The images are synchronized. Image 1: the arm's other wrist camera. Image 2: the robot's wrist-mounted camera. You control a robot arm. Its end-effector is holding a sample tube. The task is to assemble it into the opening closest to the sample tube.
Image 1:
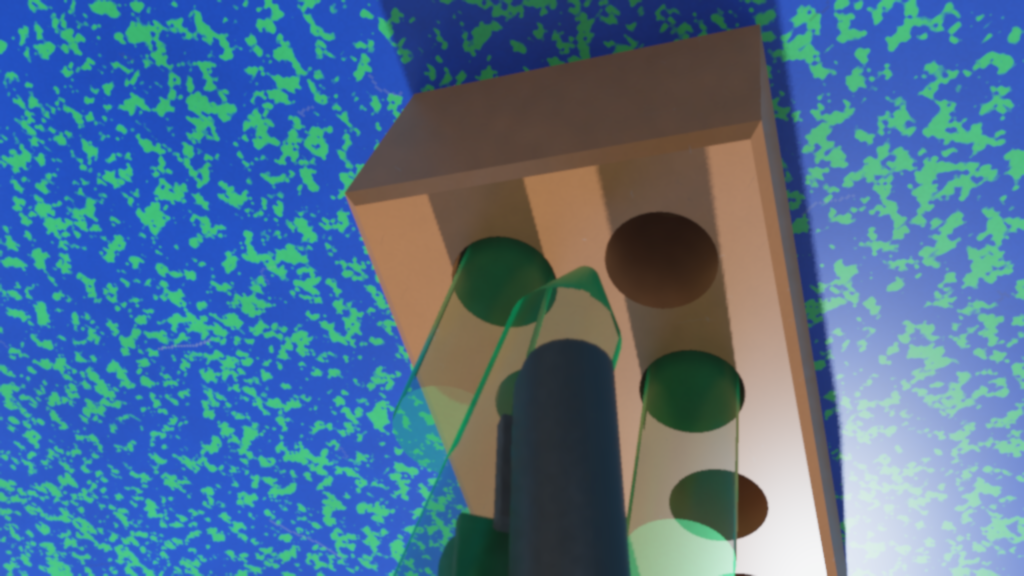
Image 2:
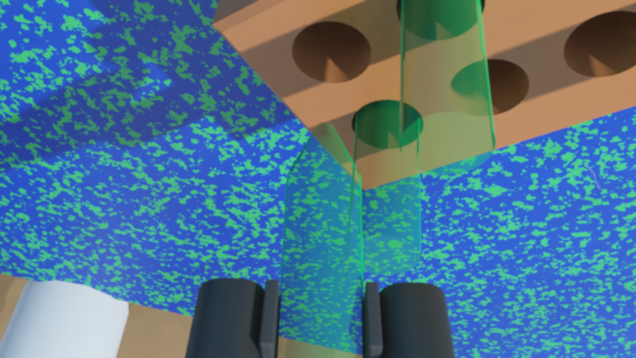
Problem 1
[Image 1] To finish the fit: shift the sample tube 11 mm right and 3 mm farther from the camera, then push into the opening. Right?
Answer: Not yet. Tilt the sample tube's back end 4° right and 3° closer to the camera, pivoting on its tip. Then make that move, and push it straight in.
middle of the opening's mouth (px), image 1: (661, 261)
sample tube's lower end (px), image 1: (586, 276)
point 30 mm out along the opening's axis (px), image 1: (645, 369)
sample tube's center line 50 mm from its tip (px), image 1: (499, 511)
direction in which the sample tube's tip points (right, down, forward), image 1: [0.26, -0.56, 0.78]
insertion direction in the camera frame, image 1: [0.19, -0.54, 0.82]
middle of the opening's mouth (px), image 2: (331, 53)
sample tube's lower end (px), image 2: (324, 127)
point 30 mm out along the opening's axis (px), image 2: (320, 149)
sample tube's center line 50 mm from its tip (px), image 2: (321, 327)
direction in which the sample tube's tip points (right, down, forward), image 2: [0.02, -0.82, 0.57]
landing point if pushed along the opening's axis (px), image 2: (329, 89)
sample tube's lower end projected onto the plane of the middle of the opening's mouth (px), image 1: (596, 235)
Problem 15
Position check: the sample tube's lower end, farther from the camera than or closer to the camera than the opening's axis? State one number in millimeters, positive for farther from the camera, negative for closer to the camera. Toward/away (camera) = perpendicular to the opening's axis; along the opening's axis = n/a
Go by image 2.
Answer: 12
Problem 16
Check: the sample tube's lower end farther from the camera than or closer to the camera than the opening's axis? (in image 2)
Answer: farther
